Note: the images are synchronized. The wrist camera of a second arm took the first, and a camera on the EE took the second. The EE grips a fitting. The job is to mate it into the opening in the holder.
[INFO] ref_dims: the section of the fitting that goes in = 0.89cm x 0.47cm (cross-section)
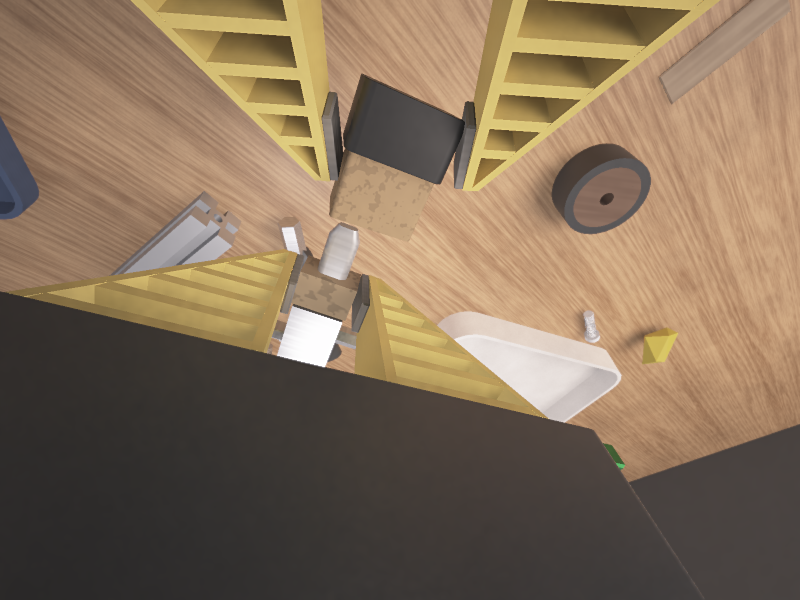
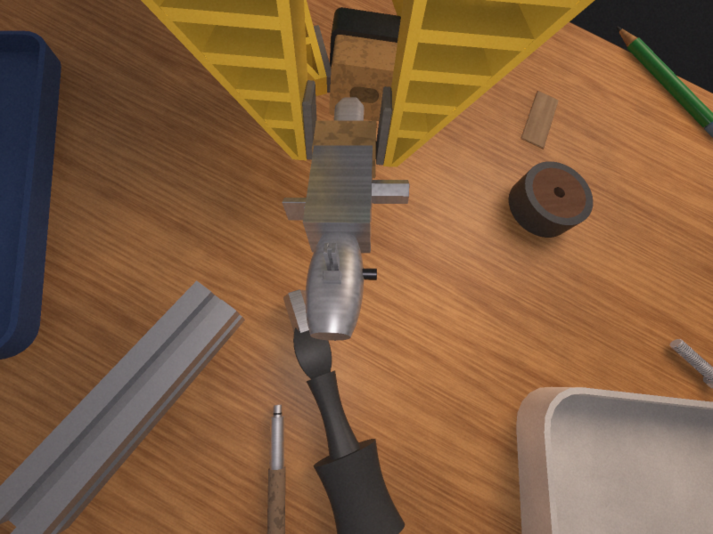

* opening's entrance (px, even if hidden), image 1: (368, 217)
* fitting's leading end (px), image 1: (348, 226)
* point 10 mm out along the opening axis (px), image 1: (356, 249)
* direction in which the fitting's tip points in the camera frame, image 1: [0.38, -0.78, -0.49]
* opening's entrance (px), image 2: (364, 95)
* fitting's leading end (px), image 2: (350, 101)
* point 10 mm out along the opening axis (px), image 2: (363, 114)
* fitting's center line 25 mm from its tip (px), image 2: (345, 160)
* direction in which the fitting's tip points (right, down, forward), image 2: [0.05, -0.88, 0.47]
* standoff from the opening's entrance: 4.2 mm
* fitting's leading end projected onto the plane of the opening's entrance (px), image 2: (350, 93)
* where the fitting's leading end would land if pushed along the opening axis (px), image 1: (353, 212)
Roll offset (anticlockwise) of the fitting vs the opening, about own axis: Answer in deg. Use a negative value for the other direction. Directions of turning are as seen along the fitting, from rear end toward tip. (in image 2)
+9
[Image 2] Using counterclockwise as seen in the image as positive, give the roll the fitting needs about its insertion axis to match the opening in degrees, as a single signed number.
-9
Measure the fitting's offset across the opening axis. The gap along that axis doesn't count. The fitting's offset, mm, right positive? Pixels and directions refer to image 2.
-4.3 mm
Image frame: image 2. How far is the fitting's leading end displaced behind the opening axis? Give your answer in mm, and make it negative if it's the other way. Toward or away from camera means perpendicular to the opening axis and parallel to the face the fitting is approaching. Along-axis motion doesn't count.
-0.2
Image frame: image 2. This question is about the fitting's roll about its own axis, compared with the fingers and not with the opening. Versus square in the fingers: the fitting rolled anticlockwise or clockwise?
anticlockwise
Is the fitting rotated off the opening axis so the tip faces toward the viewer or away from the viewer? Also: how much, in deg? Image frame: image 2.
toward, 2 deg
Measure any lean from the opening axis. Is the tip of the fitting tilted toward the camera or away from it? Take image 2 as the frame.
toward
